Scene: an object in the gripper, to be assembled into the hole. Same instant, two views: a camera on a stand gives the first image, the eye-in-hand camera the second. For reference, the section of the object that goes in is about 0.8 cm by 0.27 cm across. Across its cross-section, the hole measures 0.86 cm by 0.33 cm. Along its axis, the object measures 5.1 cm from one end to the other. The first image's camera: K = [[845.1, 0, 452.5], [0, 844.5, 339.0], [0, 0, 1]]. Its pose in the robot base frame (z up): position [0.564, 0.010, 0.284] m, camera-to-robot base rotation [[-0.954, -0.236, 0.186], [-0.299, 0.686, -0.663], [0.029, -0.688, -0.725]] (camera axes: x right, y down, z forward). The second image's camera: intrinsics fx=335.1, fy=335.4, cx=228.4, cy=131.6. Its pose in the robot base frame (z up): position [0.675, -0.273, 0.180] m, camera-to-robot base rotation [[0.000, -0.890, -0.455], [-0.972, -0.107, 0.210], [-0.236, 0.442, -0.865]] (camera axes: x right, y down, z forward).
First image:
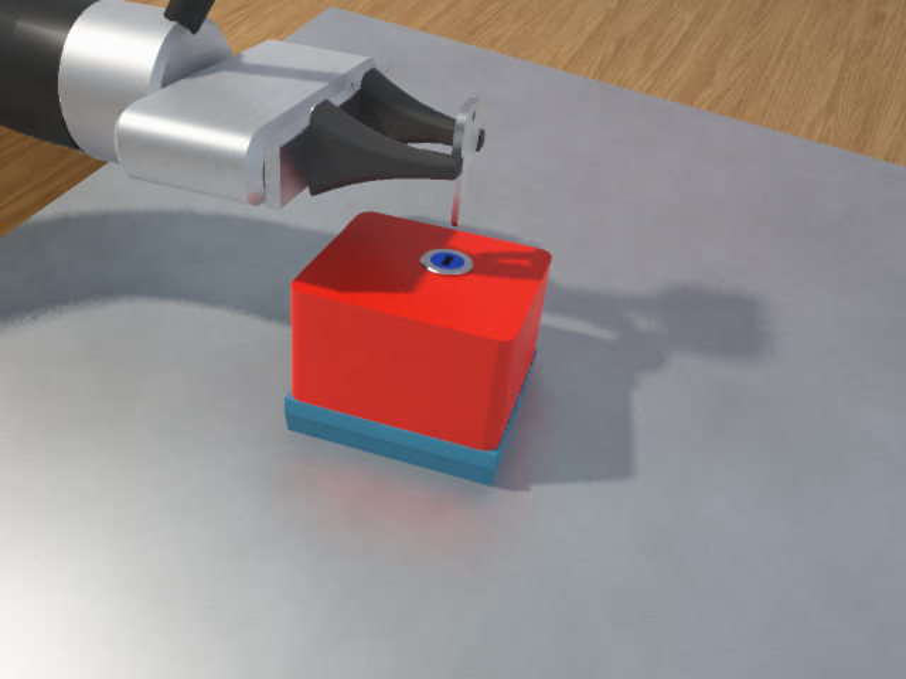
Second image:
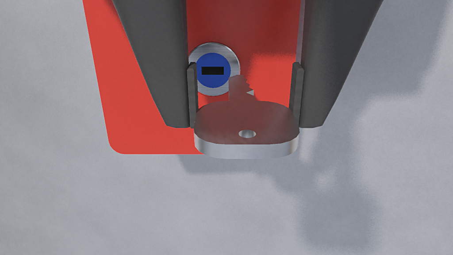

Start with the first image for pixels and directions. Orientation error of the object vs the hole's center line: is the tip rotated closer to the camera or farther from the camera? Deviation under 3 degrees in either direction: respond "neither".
neither
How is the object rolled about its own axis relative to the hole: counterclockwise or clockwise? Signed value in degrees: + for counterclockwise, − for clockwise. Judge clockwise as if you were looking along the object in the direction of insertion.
0
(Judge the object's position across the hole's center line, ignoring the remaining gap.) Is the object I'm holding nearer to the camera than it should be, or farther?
It's farther than it should be.
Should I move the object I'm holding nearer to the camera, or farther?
I should move it nearer.
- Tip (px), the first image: [456, 225]
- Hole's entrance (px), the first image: [447, 260]
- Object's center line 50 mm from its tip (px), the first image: [470, 103]
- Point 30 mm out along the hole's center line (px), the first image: [454, 191]
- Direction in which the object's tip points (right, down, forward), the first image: [-0.11, 0.83, 0.54]
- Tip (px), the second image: [239, 78]
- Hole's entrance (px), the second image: [212, 70]
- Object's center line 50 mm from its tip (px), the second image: [248, 149]
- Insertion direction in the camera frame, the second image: [0.00, -0.46, 0.89]
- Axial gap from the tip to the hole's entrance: 11.3 mm
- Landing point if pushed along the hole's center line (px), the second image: [238, 69]
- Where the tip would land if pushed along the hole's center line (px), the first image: [453, 250]
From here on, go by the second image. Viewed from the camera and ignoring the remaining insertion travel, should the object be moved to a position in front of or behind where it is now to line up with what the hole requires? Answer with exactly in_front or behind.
behind
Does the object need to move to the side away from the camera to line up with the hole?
Yes
